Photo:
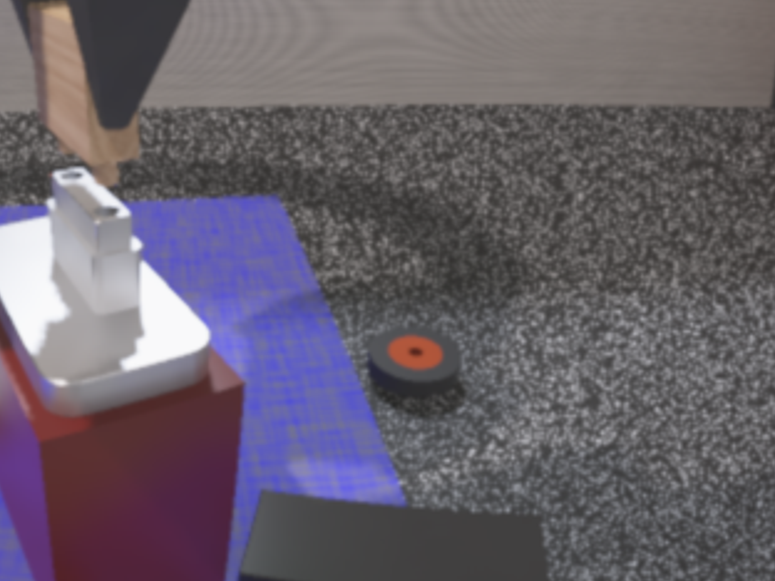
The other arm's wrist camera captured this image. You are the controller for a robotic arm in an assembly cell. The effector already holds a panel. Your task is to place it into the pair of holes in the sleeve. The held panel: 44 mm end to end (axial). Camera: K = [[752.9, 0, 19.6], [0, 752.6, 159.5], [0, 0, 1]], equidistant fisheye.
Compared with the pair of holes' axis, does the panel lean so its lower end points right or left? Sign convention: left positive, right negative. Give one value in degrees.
0
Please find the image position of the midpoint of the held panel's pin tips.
x=86, y=166
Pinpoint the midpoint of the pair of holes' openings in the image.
x=88, y=192
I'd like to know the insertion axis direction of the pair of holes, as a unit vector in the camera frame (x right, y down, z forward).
[0.10, 0.94, 0.33]
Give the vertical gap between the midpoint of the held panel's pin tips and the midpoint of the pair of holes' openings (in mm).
8.0 mm
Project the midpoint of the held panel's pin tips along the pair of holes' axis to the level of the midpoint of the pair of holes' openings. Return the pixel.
x=88, y=192
